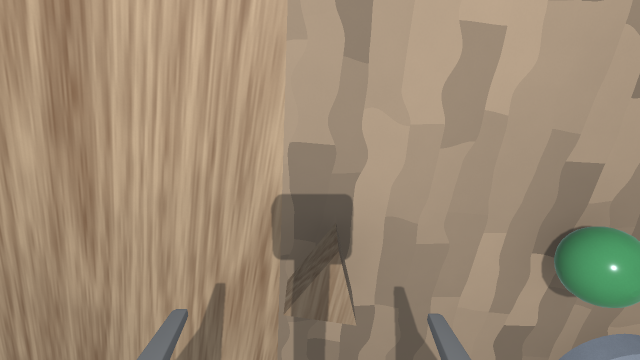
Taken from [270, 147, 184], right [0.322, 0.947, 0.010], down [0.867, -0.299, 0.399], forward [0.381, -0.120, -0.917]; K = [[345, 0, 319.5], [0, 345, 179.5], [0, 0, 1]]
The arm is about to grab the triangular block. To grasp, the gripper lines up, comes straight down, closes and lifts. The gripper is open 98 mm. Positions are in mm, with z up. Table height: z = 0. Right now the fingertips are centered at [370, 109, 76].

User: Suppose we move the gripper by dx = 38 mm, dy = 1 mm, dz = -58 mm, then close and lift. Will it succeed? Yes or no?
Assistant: Yes
